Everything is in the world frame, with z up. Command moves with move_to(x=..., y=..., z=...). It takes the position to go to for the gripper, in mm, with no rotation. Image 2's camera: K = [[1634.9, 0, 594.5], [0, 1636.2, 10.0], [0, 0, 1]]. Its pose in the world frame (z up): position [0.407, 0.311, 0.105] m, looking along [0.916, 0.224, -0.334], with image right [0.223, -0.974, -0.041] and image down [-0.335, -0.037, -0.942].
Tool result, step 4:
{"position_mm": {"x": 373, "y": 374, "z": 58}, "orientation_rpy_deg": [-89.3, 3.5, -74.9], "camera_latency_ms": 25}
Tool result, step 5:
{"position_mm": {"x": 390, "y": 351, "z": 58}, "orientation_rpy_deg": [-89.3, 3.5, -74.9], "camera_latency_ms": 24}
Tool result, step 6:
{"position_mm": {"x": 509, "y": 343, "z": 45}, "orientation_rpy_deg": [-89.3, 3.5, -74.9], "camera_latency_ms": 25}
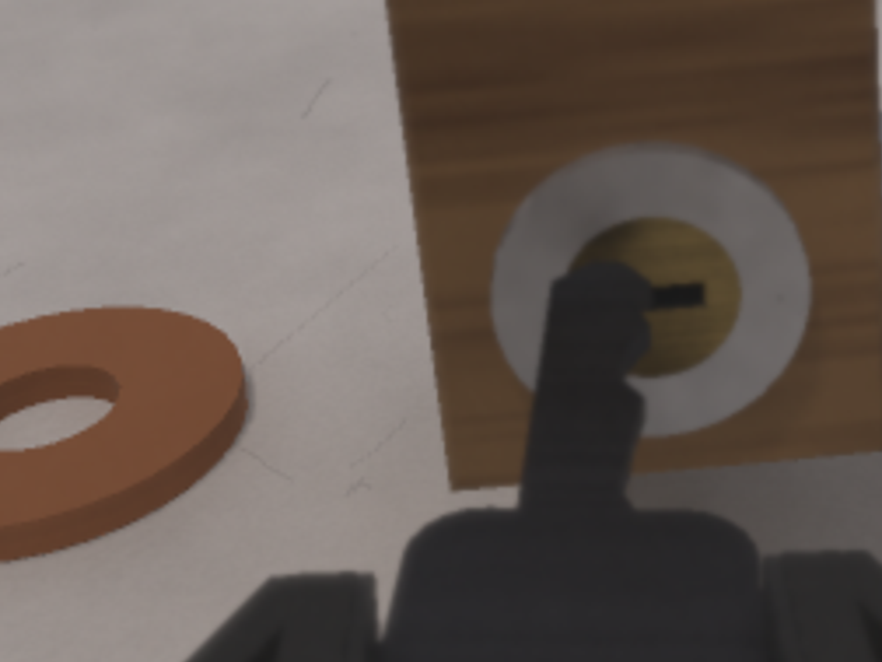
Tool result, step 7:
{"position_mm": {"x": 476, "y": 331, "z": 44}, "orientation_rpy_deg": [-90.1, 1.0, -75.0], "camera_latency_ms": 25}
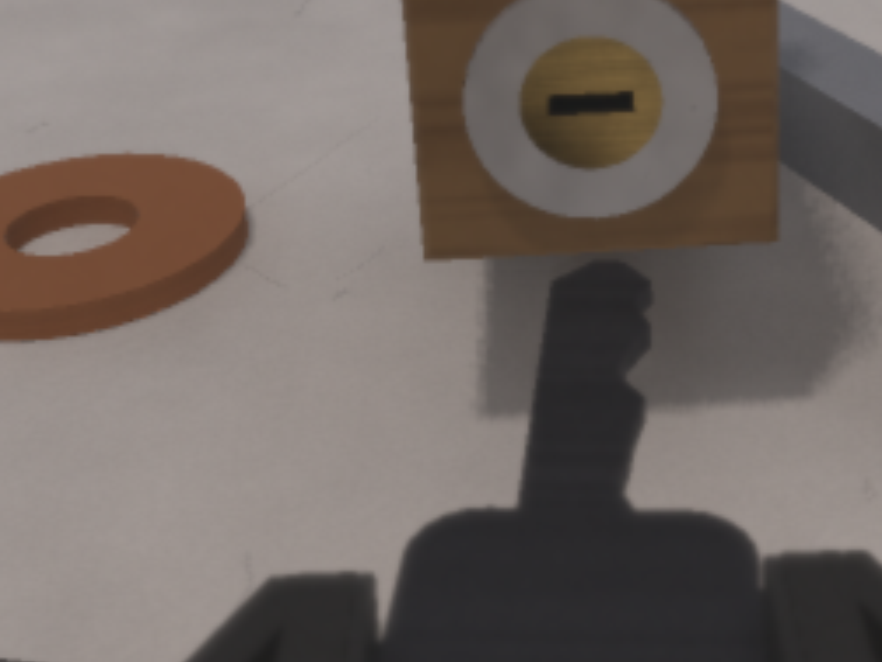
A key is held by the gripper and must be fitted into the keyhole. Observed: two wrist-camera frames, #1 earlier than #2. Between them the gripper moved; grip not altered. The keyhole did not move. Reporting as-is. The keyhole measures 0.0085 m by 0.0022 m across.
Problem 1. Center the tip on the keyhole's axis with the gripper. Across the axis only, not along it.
move_to(x=476, y=331, z=42)
